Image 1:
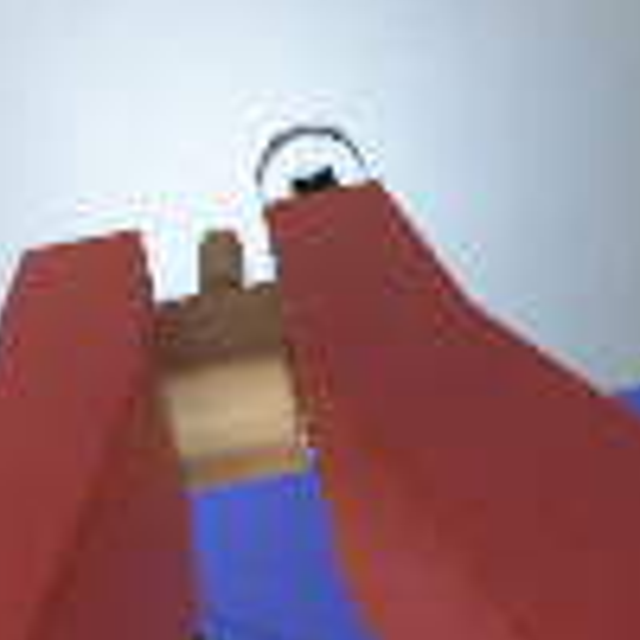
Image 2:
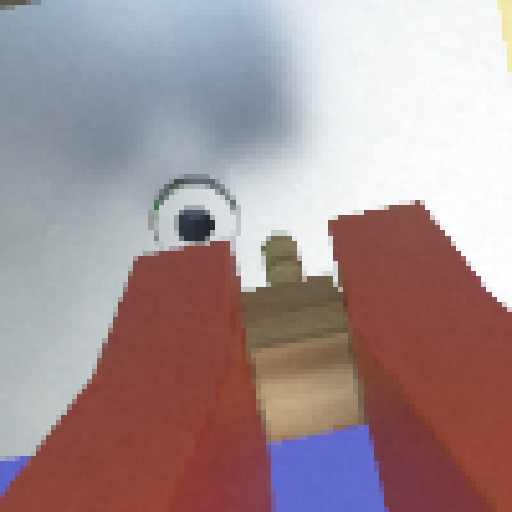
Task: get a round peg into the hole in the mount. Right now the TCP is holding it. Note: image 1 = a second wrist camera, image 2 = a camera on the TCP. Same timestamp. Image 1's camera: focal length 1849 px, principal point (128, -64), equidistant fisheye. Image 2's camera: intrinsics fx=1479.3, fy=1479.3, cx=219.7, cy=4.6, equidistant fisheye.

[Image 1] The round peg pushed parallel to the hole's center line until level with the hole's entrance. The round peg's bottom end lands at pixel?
(214, 201)
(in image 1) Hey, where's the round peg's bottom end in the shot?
(220, 247)
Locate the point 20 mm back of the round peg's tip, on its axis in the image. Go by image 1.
(226, 325)
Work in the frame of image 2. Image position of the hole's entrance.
(195, 224)
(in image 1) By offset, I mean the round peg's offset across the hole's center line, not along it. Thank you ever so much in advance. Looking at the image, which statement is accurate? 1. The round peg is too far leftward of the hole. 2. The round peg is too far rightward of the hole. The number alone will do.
1
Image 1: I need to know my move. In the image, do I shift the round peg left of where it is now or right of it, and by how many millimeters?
Right of it, 9.9 mm
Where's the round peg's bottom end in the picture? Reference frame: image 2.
(280, 249)
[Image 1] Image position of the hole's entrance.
(313, 184)
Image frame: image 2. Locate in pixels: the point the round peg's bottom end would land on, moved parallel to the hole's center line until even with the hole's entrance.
(274, 212)
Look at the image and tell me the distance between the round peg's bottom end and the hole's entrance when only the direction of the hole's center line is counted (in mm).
14.8
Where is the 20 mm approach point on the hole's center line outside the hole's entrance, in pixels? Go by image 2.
(193, 277)
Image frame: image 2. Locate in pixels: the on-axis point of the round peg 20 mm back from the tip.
(292, 310)
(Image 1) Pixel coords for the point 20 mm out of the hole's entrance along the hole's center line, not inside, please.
(334, 247)
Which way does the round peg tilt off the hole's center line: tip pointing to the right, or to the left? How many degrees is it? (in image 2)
1° left
